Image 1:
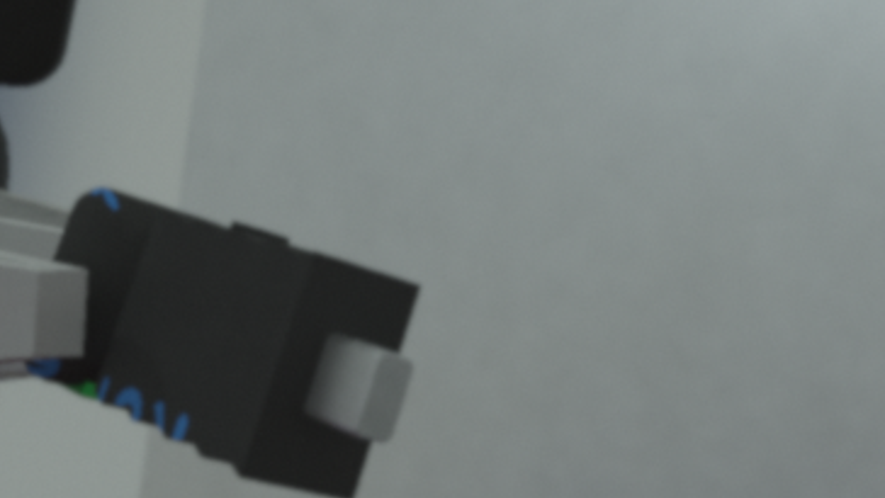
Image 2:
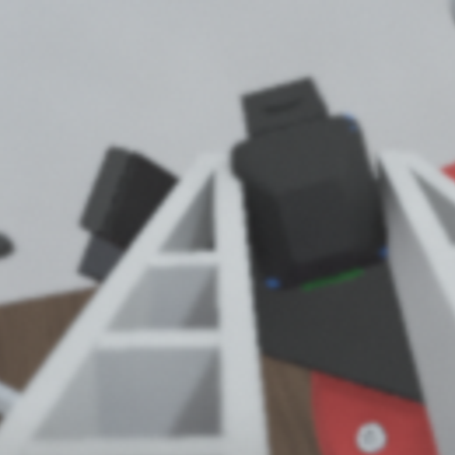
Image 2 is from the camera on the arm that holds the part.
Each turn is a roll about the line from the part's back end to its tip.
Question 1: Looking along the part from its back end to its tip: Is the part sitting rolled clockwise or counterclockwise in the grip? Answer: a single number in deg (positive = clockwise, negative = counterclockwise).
-15

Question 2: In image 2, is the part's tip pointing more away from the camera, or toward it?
Away

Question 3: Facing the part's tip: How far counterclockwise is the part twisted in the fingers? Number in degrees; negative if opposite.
-15

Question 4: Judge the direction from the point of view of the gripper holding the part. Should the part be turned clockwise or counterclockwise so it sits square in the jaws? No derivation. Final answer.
Clockwise
